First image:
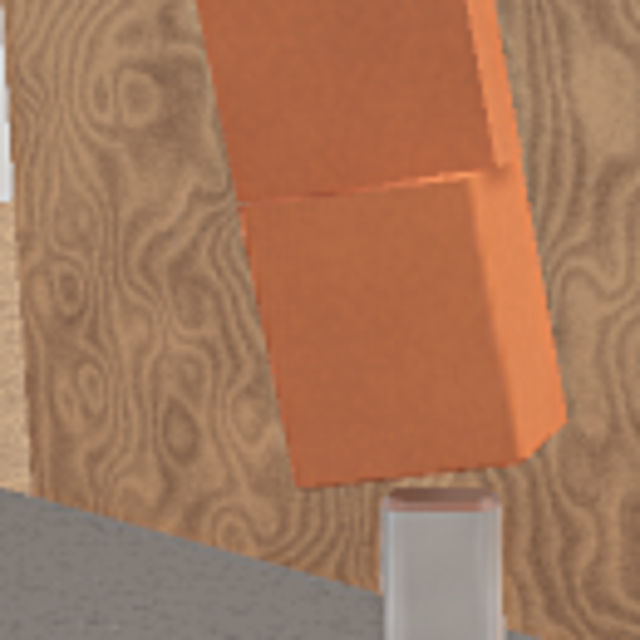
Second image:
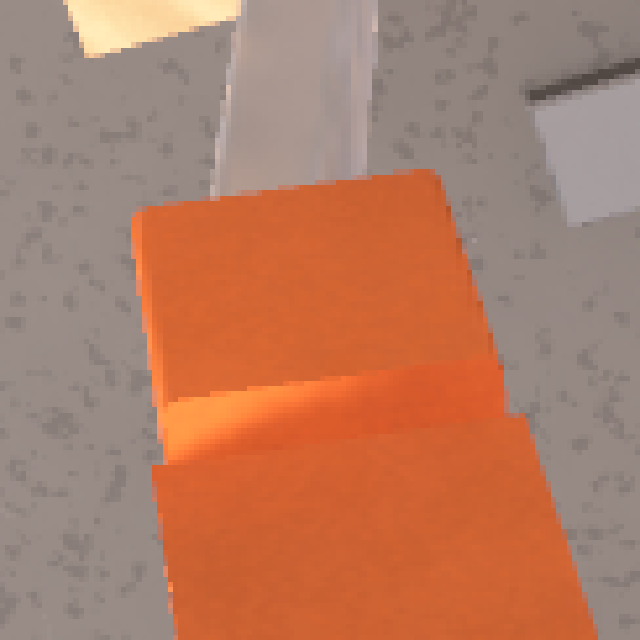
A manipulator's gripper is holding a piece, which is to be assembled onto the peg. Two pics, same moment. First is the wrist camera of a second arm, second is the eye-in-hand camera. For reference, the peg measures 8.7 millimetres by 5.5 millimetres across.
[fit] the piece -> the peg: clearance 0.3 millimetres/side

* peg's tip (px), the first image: (441, 494)
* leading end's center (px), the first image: (434, 456)
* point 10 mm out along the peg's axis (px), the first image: (438, 358)
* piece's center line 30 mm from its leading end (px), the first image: (353, 40)
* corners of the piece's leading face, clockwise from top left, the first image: (292, 493), (351, 448), (571, 421), (524, 465)
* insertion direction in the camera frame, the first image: [-0.02, 0.95, 0.32]
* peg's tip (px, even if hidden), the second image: (280, 253)
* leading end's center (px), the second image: (296, 300)
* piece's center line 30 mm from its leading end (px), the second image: (369, 606)
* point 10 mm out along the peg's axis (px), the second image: (269, 346)
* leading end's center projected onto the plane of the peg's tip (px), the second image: (298, 279)
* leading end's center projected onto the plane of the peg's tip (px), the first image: (435, 487)
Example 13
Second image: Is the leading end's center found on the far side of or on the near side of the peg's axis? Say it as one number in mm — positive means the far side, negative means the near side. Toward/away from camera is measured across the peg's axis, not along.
1.5
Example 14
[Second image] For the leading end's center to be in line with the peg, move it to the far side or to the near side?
near side
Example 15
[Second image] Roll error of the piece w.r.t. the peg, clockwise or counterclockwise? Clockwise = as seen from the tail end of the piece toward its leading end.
clockwise
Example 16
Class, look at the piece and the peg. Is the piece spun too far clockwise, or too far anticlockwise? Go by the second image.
clockwise
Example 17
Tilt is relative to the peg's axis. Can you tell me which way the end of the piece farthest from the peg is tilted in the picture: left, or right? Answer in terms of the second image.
Right
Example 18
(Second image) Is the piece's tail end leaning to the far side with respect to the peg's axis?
no
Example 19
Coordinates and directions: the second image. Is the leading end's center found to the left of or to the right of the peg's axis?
right
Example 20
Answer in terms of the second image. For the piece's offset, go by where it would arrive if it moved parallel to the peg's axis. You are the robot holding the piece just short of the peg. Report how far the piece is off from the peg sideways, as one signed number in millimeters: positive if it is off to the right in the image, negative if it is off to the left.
+1.2 mm
